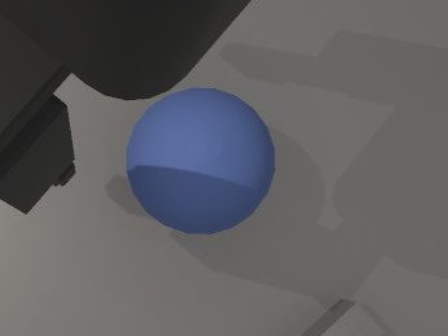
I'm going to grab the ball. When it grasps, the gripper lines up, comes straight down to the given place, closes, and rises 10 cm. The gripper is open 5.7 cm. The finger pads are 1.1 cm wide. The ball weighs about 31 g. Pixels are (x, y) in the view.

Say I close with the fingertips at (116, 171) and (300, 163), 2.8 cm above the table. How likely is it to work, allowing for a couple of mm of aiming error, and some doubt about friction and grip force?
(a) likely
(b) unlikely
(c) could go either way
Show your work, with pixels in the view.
Way in: clear.
The fingers overlap it by 1.8 cm from their tips.
Width at the pads: 4.4 cm
Once gripped, the pads press on it about 10° from head-on.
Weight: about 31 g
Center of mass: (198, 161), 0.3 cm horizontally from the middle of where it's gripped
The pads can hold that.
Answer: a
